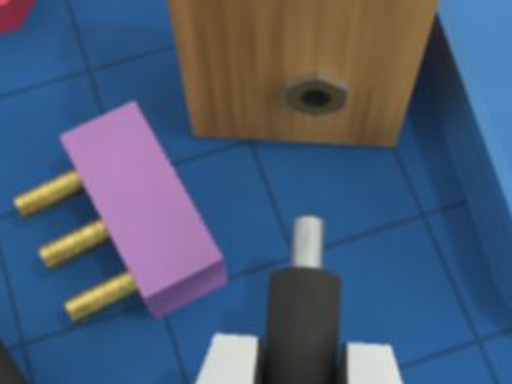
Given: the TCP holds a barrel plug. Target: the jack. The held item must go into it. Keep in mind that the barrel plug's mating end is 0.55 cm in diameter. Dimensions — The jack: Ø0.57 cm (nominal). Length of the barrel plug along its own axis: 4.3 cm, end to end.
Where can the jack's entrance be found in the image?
[315, 98]
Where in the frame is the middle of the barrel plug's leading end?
[308, 218]
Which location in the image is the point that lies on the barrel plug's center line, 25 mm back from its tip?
[300, 360]
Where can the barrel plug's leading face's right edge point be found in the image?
[320, 219]
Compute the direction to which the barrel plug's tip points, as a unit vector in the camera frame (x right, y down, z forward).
[0.07, -0.95, 0.30]
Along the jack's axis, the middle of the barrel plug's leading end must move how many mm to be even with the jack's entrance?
24 mm
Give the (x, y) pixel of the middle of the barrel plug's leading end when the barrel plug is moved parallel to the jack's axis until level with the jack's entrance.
[315, 98]
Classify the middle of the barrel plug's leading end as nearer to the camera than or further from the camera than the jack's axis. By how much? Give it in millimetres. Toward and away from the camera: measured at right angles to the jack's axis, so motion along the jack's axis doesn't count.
0 mm
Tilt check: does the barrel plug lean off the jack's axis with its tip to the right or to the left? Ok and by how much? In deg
0.0 degrees
